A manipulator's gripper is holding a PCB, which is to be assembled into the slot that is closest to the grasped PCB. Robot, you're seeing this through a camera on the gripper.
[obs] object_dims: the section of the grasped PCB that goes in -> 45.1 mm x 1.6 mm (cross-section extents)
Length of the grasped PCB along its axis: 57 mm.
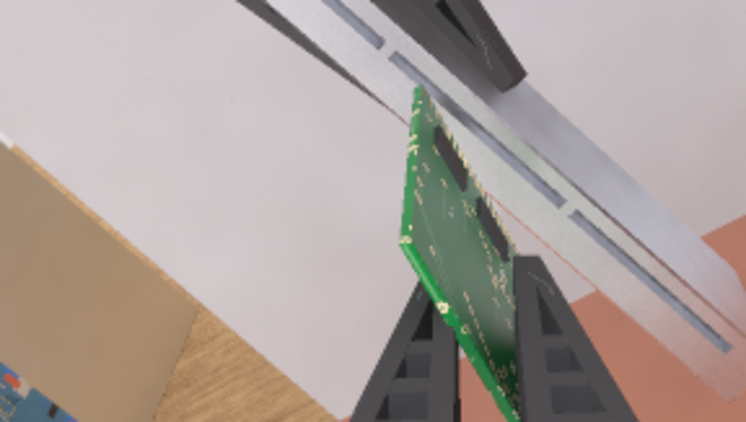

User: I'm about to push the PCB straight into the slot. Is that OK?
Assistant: No. Turn the PCB 19° anticlockwise, as seen from its tail end. Then push it straight in.
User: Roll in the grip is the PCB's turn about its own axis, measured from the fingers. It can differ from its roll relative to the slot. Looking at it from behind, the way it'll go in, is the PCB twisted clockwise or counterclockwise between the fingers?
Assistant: counterclockwise
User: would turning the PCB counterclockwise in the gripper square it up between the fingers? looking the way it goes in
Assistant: no
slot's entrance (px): (479, 131)
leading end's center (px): (482, 195)
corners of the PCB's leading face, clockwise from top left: (415, 89), (423, 85), (545, 295), (537, 299)
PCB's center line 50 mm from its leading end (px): (490, 354)
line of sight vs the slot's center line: 22°
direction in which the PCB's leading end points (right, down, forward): [-0.02, -0.30, 0.95]
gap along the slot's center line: 30 mm
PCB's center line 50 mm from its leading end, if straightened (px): (490, 356)
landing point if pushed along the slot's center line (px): (478, 130)
